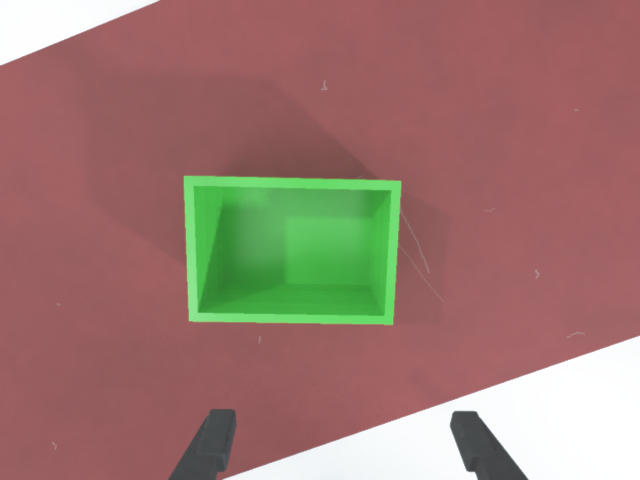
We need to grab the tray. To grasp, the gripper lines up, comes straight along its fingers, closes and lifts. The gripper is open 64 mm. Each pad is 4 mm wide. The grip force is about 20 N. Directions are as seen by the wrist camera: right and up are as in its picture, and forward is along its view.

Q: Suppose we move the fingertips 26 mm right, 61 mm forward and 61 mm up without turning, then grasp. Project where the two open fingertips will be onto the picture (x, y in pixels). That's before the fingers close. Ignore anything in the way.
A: (321, 222) and (458, 224)

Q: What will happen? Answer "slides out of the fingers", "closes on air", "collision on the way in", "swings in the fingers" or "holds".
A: holds

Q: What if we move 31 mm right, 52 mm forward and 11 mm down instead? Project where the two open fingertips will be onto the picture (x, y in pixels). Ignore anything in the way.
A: (334, 384) and (479, 385)

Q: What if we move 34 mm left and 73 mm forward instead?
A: (199, 346) and (329, 347)
